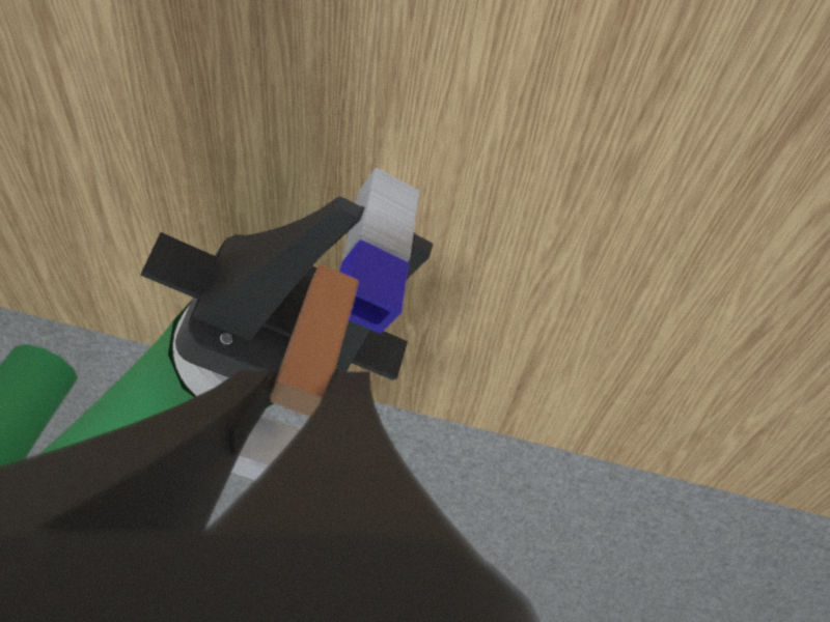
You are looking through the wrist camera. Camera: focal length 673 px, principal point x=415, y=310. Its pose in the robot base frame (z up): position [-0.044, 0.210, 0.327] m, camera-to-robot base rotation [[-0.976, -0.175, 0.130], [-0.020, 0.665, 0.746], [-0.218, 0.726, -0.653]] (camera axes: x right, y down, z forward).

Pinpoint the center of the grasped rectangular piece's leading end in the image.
x=335, y=282
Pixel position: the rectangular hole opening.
x=365, y=311
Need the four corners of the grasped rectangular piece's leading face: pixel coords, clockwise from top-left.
x=319, y=263, x=360, y=280, x=350, y=299, x=310, y=283
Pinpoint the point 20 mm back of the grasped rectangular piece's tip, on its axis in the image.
x=317, y=338
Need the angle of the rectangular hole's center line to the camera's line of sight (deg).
52
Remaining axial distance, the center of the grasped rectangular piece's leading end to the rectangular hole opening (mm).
1.0 mm
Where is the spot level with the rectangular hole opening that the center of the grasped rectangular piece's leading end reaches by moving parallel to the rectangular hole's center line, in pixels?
x=335, y=279
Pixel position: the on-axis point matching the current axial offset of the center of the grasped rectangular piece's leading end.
x=365, y=314
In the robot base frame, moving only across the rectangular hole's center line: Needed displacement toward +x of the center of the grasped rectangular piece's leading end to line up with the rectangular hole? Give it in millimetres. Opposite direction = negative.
-6.9
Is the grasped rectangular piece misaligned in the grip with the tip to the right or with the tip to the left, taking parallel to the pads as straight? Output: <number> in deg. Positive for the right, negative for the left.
6
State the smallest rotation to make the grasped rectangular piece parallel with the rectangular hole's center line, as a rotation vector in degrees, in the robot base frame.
[-9, -1, -1]
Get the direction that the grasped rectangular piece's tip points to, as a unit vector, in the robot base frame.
[0.11, 0.12, -0.99]
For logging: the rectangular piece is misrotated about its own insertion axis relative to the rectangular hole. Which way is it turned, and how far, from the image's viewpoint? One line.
counterclockwise 7 degrees
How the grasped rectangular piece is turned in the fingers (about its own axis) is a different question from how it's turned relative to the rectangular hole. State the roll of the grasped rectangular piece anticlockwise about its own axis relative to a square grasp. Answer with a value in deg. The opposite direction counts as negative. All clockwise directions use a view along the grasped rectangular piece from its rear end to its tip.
-25
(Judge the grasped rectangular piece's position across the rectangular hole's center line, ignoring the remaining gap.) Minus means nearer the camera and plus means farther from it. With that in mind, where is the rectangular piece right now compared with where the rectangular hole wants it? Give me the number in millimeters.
-10.1 mm
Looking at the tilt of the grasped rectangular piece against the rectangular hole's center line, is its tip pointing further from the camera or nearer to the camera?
Further
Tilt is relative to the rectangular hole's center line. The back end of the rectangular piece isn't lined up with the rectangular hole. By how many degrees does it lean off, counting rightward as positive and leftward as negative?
-2°
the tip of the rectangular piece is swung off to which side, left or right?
right
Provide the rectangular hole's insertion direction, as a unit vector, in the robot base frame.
[0.12, -0.04, -0.99]
